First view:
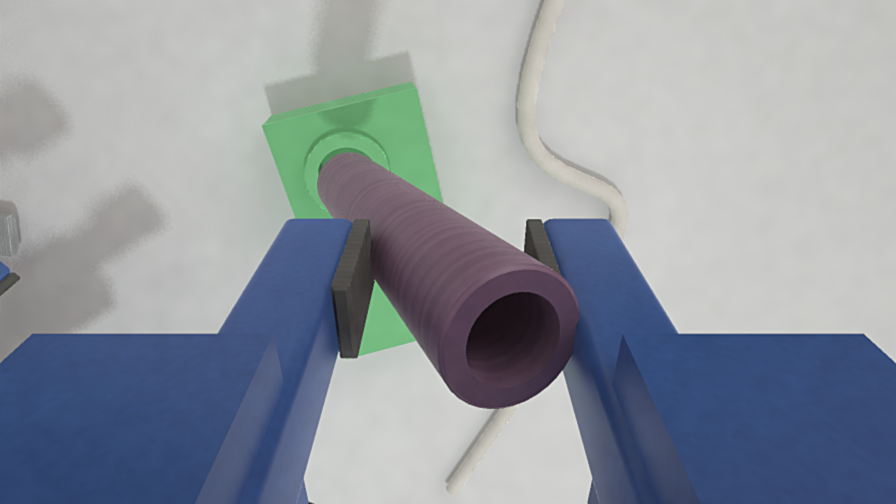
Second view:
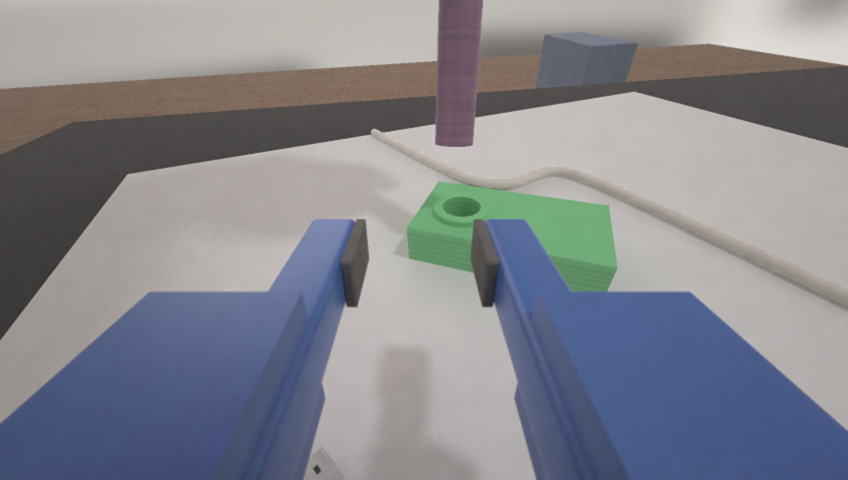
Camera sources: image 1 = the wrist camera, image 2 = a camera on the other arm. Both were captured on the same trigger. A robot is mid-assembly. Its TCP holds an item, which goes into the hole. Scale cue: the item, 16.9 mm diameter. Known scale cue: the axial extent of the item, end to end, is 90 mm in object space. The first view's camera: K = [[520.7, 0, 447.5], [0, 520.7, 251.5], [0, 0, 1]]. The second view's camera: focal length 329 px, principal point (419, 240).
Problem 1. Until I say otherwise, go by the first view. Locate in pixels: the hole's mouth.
(348, 177)

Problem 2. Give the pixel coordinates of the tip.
(350, 185)

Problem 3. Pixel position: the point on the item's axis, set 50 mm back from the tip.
(405, 237)

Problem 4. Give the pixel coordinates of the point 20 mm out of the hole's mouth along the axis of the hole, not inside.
(346, 196)

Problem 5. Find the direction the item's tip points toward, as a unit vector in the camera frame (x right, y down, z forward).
[-0.36, -0.29, 0.89]

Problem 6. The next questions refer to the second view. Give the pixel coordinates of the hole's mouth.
(461, 206)

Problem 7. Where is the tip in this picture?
(454, 144)

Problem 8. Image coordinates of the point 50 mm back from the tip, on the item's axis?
(460, 9)

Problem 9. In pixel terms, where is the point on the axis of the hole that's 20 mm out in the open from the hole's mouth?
(463, 168)

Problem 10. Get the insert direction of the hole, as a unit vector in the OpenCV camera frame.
[0.04, 0.79, 0.61]

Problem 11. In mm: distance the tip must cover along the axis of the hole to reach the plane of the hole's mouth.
30 mm

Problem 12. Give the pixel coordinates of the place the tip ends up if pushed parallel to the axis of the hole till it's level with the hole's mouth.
(452, 201)

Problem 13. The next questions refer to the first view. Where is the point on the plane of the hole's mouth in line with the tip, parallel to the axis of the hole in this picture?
(352, 157)

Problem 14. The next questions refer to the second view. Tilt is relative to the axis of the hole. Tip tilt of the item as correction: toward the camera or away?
As correction, the tip should be tilted 13.5° away from the camera.

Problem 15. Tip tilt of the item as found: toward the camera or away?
As found, the tip is tilted 13.5° toward the camera.

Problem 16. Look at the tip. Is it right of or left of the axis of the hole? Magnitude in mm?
Left, 5 mm

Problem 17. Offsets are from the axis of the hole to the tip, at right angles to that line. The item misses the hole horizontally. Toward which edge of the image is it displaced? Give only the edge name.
left

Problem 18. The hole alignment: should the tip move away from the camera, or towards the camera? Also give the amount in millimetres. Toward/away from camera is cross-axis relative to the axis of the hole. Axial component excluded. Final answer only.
Towards, 4 mm

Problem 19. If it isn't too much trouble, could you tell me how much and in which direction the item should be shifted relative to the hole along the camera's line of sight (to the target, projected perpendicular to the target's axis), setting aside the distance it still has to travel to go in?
4 mm toward the camera

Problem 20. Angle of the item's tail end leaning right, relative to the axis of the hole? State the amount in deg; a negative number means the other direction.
0.9

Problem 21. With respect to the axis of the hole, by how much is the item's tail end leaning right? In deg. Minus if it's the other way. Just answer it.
0.9

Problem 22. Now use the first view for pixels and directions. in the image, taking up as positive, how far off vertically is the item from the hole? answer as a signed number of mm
+6 mm
